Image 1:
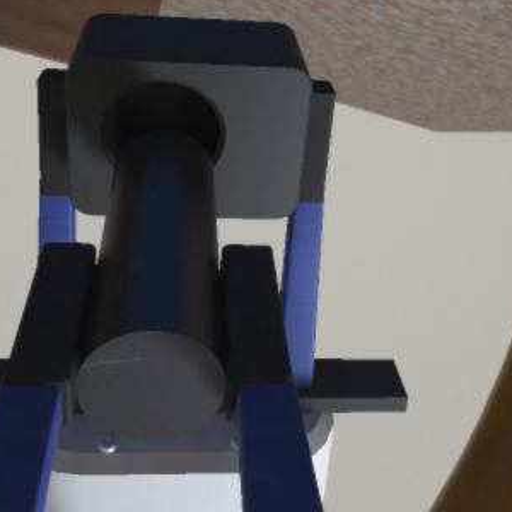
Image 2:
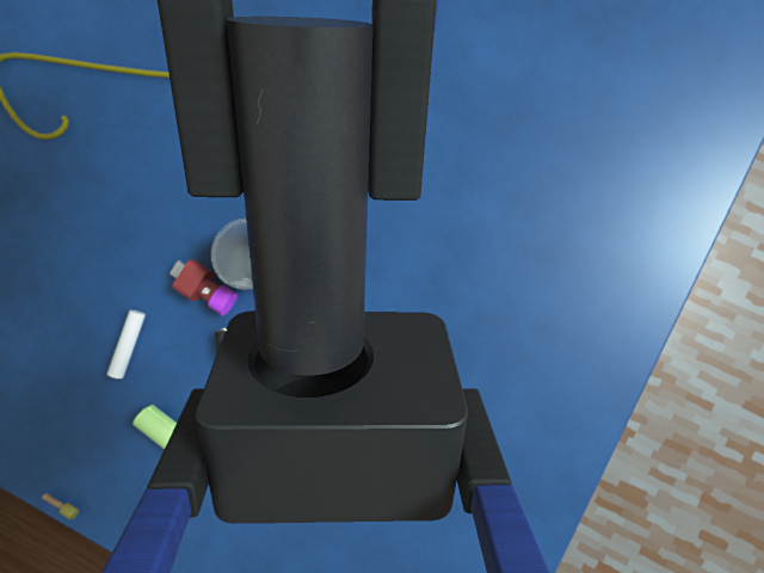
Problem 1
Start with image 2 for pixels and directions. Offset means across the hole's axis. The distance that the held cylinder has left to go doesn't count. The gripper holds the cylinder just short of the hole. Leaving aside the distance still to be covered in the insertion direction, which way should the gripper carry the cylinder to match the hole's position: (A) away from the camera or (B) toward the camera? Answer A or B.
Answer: A
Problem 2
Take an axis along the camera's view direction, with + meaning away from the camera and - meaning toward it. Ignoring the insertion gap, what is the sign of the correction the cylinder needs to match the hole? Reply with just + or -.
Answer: +
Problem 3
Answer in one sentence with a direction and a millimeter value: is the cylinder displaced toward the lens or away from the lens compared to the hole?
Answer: It is displaced 5.2 mm toward the lens.
